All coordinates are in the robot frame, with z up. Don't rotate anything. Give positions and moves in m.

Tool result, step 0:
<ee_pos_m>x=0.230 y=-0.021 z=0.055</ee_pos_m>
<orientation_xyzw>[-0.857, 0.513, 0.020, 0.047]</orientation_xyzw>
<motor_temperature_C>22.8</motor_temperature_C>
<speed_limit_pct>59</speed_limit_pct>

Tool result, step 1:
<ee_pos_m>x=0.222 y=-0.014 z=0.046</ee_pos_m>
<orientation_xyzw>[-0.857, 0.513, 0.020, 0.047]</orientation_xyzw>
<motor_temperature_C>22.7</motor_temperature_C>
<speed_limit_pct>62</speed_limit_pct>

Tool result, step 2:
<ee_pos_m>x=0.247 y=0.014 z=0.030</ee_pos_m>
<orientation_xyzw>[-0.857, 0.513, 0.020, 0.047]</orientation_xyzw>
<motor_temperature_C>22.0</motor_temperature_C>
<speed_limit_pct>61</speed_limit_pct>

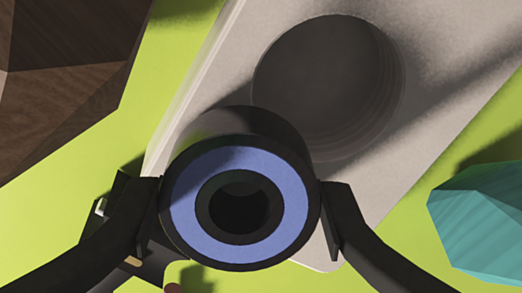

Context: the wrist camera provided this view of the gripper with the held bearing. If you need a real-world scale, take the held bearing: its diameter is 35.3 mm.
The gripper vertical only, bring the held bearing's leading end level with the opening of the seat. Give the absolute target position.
x=0.247 y=0.014 z=0.026
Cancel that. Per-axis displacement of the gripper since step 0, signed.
x=0.017 y=0.035 z=-0.025
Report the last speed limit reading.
61%
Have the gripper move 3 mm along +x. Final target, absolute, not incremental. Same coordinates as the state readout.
x=0.250 y=0.014 z=0.030
